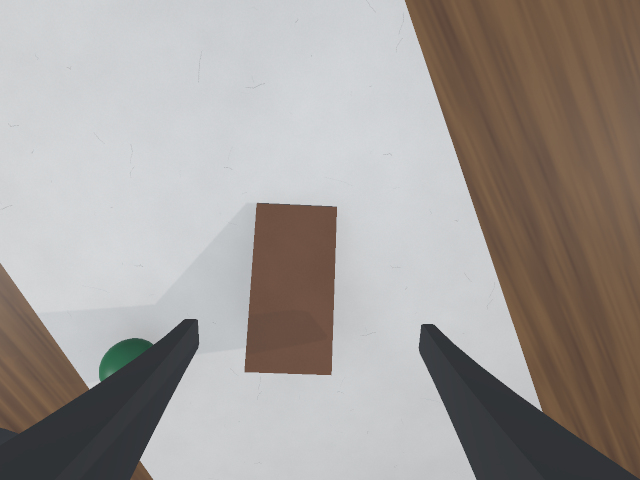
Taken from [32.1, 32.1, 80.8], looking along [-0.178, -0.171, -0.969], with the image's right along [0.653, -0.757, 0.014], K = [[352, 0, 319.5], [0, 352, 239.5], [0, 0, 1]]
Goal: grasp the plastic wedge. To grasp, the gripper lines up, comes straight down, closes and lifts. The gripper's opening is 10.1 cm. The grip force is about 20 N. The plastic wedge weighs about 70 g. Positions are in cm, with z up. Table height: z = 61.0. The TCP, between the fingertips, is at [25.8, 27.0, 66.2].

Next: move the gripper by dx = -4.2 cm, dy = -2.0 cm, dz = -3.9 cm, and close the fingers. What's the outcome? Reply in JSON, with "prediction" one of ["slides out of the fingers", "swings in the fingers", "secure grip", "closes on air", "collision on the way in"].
{"prediction": "closes on air"}

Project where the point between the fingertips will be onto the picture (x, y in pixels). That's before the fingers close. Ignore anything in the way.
[291, 368]

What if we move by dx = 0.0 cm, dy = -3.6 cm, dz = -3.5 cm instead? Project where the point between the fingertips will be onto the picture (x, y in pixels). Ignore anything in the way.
[358, 340]

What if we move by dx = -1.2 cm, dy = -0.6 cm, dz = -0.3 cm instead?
[303, 356]

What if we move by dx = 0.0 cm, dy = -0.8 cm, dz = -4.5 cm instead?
[322, 303]

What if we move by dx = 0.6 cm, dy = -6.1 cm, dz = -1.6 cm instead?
[405, 378]

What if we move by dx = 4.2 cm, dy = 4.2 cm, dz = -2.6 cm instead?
[300, 197]

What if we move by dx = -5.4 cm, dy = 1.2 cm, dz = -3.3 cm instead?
[234, 357]

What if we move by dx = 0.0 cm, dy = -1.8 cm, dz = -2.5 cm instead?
[336, 330]

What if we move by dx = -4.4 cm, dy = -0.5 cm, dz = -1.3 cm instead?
[262, 385]
